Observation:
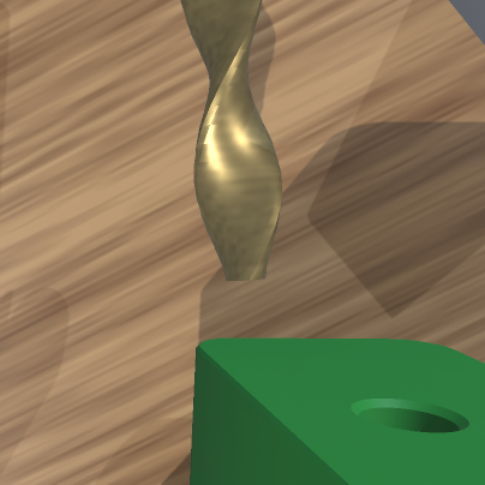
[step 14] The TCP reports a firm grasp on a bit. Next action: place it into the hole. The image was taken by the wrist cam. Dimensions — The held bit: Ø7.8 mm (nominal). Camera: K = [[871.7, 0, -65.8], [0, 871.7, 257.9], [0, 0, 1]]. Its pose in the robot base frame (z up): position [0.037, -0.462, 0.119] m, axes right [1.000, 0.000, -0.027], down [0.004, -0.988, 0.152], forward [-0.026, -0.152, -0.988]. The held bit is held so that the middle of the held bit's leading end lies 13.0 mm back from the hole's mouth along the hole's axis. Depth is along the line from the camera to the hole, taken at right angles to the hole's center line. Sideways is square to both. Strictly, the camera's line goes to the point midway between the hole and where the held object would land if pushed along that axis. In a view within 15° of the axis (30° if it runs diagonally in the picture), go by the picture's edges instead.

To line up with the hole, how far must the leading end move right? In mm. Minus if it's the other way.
14.8
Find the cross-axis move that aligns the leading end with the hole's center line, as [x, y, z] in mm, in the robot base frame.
[16.1, 0.0, -0.1]
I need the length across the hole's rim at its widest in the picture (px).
102
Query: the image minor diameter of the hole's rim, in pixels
25
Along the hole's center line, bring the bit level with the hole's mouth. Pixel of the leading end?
(238, 413)
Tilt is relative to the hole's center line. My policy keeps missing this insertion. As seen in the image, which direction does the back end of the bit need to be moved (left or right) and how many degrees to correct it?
Right, 8 degrees
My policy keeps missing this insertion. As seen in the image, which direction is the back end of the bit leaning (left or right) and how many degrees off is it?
Left, 8 degrees
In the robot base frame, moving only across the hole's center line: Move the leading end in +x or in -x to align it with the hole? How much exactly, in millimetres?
16.1 mm +x
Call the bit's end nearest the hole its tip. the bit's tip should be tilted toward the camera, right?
no
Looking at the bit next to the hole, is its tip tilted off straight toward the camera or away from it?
Its tip is tilted off toward the camera.
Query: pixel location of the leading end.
(245, 279)
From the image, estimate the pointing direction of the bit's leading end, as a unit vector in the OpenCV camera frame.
[0.07, 1.00, -0.03]
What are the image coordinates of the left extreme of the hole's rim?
(359, 408)
